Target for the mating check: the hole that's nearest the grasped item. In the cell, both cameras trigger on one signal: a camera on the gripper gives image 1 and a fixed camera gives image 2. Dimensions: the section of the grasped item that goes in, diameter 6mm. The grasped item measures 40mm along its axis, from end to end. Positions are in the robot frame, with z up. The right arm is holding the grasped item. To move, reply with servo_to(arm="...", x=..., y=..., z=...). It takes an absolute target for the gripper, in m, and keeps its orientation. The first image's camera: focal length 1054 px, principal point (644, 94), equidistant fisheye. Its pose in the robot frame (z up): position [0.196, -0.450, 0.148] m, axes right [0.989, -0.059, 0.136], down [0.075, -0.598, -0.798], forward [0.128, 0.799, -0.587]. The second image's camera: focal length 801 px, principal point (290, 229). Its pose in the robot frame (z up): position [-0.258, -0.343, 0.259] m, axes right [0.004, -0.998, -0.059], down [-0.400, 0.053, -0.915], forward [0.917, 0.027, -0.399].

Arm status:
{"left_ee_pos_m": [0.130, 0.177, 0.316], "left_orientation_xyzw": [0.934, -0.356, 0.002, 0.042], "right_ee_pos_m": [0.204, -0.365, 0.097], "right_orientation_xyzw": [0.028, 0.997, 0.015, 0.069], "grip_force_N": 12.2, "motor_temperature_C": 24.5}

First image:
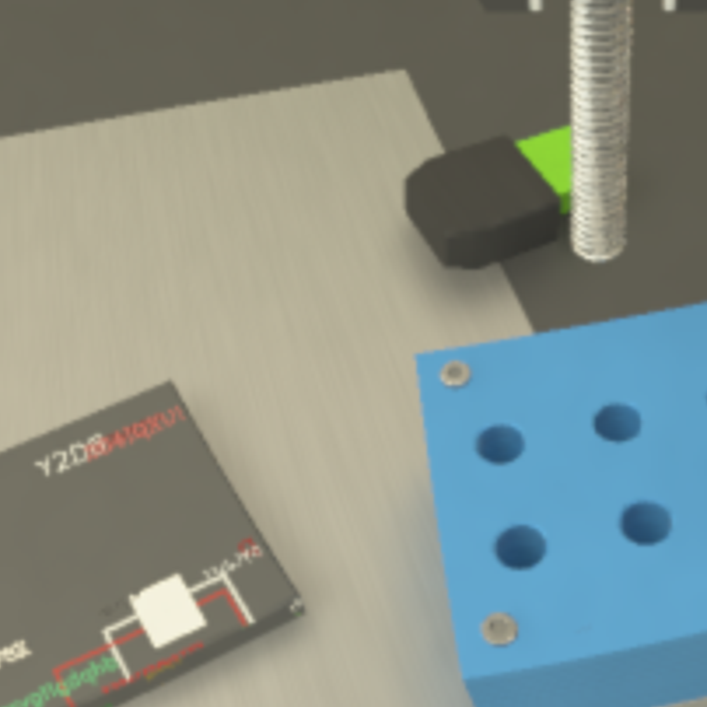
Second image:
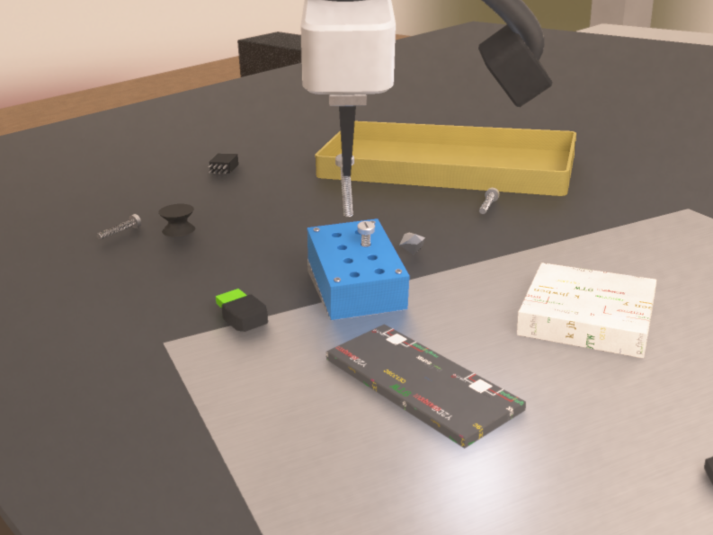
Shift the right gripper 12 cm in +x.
servo_to(arm="right", x=0.324, y=-0.365, z=0.097)
